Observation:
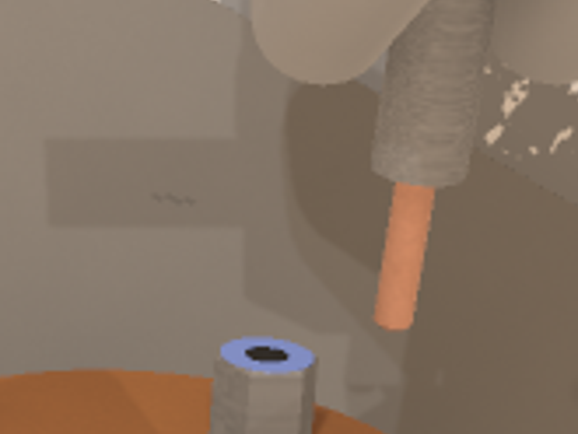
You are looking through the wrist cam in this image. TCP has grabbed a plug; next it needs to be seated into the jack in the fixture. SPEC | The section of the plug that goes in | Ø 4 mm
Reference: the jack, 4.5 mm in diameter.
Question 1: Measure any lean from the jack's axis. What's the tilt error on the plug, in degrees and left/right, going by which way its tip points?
2.6° left

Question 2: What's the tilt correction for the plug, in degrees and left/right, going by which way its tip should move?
2.6° right

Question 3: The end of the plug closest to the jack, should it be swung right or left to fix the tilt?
It should be swung right.

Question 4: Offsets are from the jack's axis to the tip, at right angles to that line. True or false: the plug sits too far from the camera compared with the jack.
True

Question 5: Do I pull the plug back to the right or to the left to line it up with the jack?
left

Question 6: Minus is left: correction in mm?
-12.3 mm

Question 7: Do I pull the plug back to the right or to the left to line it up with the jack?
left

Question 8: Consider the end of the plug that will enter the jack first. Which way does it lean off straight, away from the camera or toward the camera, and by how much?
Away from the camera, 5.4°

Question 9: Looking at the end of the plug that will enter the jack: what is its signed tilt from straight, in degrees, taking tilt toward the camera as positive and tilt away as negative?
-5.4°
